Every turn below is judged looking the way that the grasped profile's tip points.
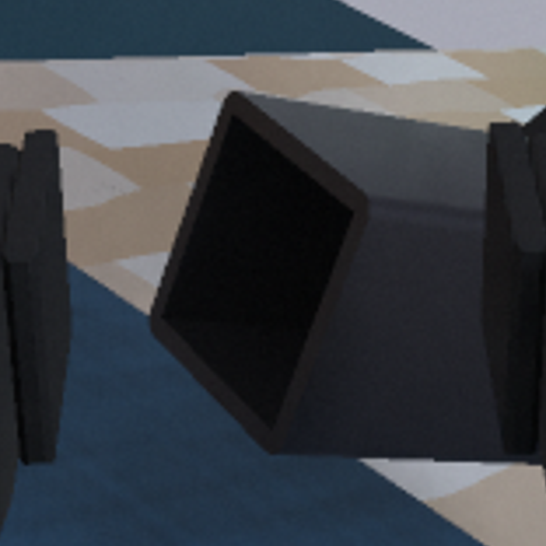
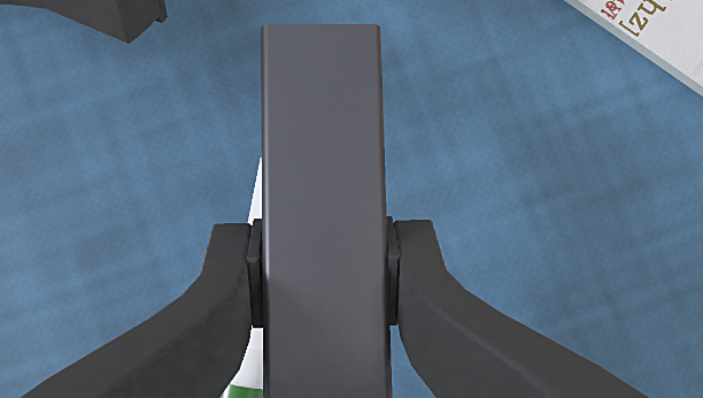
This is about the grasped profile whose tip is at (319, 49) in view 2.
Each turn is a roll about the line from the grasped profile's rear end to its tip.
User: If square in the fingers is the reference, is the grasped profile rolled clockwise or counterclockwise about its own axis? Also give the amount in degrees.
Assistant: clockwise, 2.0 degrees

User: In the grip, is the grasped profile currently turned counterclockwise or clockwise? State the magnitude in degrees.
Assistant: clockwise, 2.0 degrees

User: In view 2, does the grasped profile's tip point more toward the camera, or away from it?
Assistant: away
